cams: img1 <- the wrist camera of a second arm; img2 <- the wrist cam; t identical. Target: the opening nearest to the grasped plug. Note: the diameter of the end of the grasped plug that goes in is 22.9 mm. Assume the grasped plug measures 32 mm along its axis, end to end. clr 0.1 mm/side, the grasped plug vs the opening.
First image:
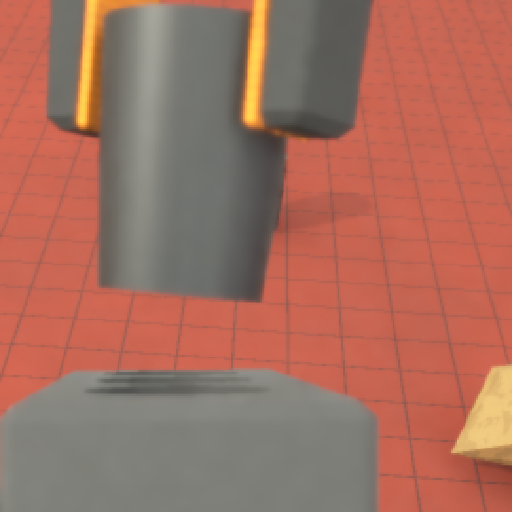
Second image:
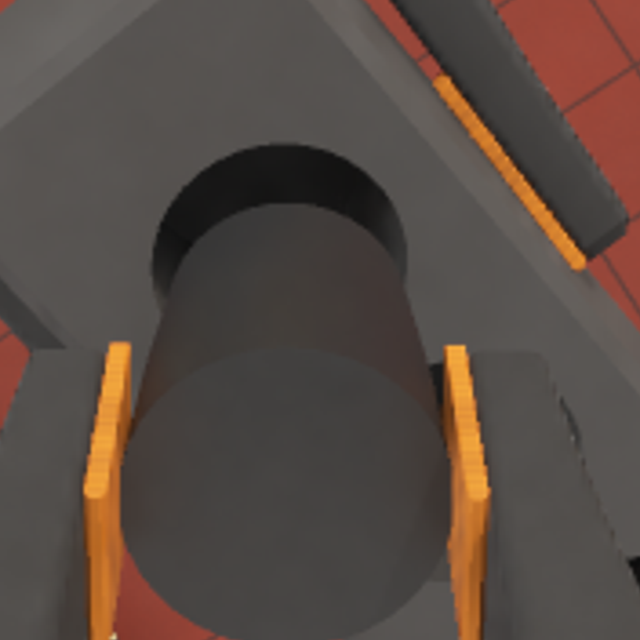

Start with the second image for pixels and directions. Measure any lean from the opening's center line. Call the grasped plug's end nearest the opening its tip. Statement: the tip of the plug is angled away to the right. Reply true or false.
true
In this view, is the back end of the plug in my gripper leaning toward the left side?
Yes
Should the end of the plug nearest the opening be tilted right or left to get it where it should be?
left
